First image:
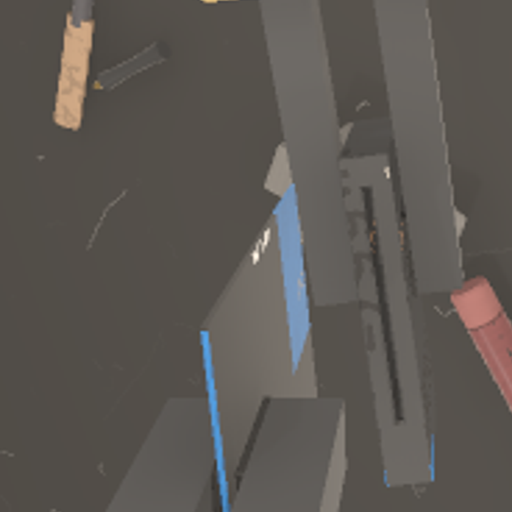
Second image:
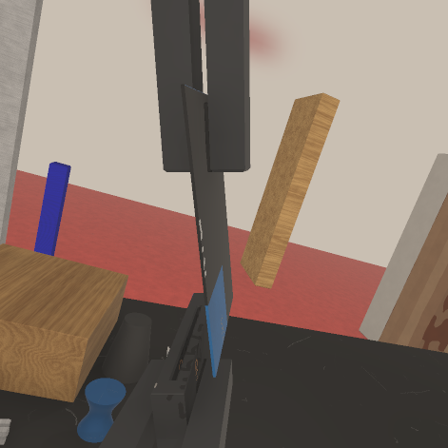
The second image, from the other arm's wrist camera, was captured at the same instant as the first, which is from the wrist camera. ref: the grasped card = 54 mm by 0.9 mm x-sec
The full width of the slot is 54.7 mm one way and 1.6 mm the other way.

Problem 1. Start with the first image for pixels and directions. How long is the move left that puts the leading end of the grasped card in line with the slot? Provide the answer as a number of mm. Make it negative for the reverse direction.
-16.3

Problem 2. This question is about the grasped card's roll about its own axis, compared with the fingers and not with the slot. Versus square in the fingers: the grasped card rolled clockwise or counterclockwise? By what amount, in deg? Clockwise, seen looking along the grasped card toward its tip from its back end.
5° counterclockwise

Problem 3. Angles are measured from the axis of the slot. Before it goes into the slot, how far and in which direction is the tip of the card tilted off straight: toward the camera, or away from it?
4° away from the camera

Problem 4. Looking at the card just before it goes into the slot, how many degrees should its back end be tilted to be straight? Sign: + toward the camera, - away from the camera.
-4°

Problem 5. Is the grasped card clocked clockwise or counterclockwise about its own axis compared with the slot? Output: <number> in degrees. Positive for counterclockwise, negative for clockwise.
-2

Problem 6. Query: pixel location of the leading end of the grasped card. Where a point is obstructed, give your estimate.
(305, 307)

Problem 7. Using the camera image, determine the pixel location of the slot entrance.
(382, 308)

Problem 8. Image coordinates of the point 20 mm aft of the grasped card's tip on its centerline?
(293, 341)

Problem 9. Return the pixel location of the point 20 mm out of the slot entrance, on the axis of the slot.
(377, 347)

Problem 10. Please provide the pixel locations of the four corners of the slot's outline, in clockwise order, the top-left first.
(362, 192), (369, 192), (402, 418), (395, 419)

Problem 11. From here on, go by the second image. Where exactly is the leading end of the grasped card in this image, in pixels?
(225, 330)

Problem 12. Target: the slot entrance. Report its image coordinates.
(188, 335)

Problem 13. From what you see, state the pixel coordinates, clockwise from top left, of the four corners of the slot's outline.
(197, 306), (200, 306), (176, 377), (171, 377)

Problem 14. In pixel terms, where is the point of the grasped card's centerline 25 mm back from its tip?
(219, 272)

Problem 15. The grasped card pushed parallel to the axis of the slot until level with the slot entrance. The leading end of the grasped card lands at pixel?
(225, 341)

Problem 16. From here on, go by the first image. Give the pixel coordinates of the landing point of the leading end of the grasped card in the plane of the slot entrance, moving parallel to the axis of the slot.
(309, 297)
